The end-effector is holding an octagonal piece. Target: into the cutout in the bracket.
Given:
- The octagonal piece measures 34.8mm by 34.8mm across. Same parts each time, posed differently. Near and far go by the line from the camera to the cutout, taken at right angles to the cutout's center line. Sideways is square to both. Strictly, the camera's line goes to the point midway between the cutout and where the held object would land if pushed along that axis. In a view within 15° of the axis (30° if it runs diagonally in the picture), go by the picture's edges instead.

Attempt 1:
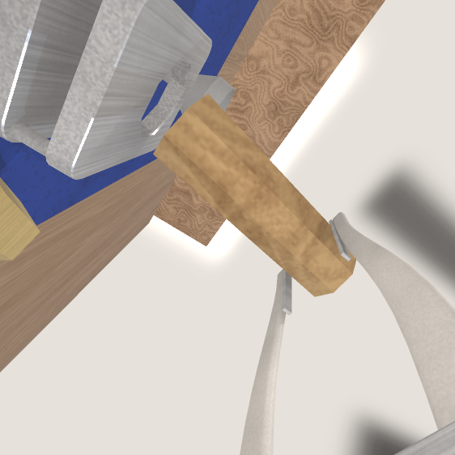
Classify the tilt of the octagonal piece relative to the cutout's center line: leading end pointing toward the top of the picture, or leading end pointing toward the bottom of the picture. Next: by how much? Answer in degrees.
9° up
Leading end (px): [182, 125]
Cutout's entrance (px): [166, 101]

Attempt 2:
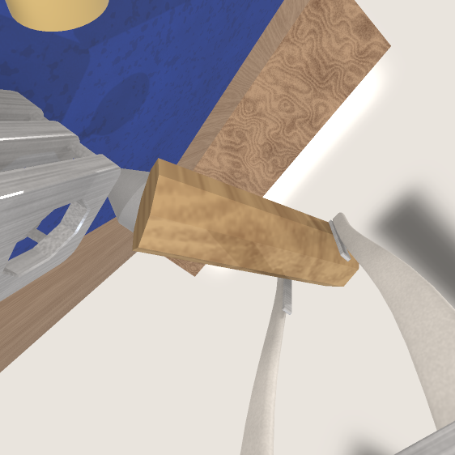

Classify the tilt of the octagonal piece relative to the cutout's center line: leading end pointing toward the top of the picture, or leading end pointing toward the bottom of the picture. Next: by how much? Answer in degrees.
25° down
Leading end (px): [144, 205]
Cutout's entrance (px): [52, 237]

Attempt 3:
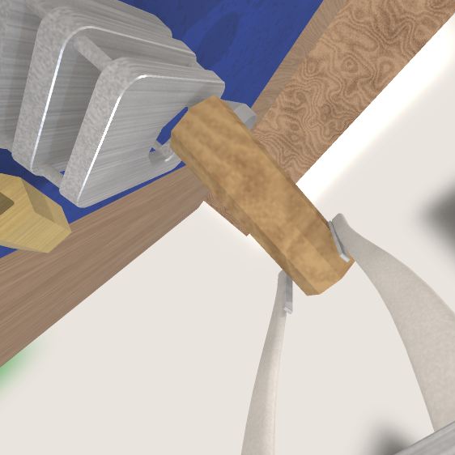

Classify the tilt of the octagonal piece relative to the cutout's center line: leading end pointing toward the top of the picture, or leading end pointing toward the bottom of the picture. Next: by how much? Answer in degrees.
7° up
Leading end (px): [197, 123]
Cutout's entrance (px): [176, 136]

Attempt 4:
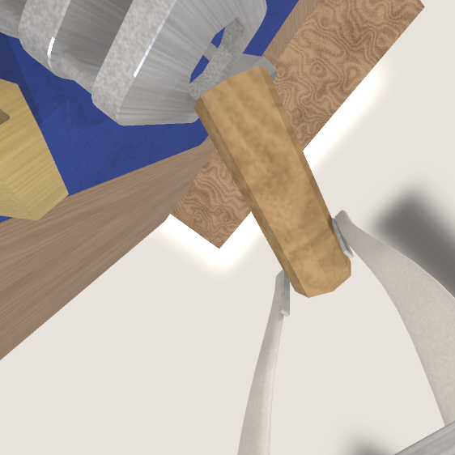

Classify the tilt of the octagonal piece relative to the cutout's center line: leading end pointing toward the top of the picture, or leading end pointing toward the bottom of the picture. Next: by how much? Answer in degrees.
23° up
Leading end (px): [230, 88]
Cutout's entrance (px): [215, 64]

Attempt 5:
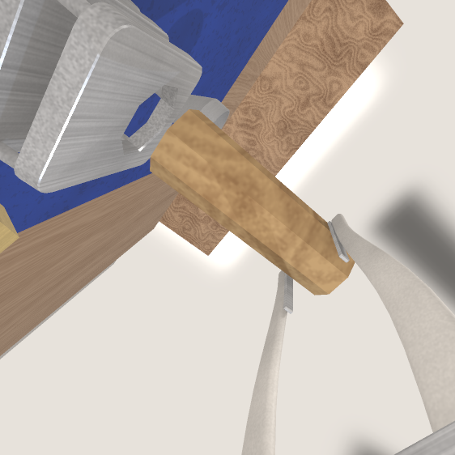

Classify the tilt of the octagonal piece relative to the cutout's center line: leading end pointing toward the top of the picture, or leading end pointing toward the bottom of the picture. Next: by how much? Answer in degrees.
0°
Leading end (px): [174, 140]
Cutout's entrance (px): [151, 121]

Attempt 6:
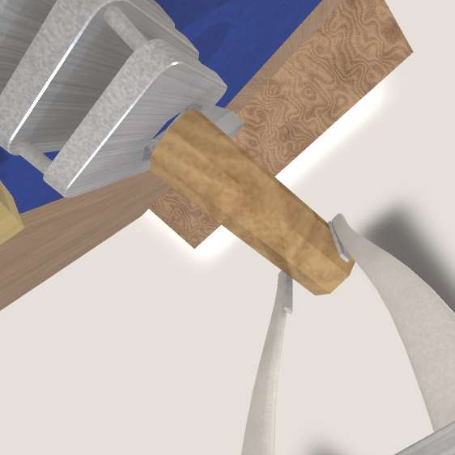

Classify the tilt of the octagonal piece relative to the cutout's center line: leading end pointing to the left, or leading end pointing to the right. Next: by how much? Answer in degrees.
7° left
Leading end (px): [174, 140]
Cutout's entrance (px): [172, 132]

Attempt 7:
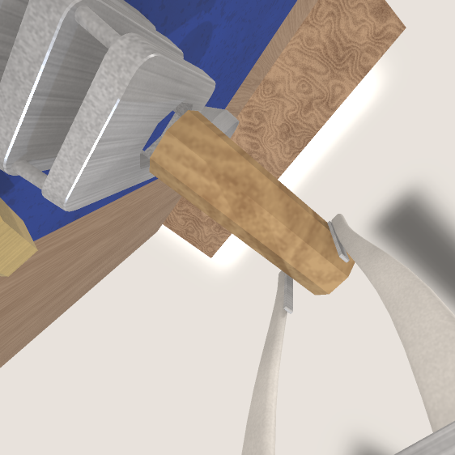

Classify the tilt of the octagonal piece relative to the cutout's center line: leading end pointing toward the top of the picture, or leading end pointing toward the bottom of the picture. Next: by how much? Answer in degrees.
0°
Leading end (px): [173, 141]
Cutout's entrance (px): [166, 136]

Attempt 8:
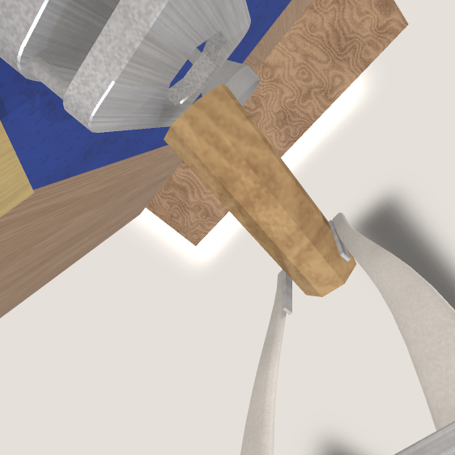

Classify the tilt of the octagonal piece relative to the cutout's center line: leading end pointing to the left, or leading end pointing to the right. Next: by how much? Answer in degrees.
7° right
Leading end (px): [195, 112]
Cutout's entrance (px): [196, 73]
